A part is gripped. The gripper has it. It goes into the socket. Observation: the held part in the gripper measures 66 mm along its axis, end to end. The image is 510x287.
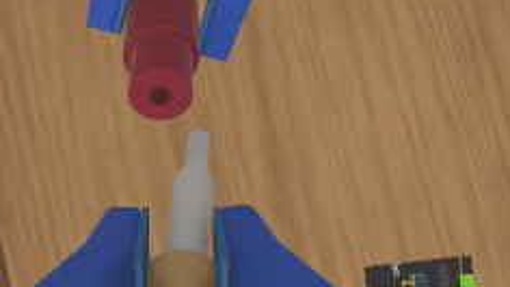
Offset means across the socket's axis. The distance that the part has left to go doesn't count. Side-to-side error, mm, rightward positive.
6.9 mm
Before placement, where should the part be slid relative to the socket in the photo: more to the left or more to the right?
It should be slid more to the left.
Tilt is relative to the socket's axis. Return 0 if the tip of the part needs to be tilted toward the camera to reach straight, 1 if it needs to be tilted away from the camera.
0
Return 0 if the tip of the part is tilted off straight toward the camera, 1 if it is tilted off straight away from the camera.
1
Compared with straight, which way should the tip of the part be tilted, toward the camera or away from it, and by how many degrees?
Toward the camera, 3°
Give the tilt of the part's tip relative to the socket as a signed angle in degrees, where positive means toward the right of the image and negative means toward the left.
+5°
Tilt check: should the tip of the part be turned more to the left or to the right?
left
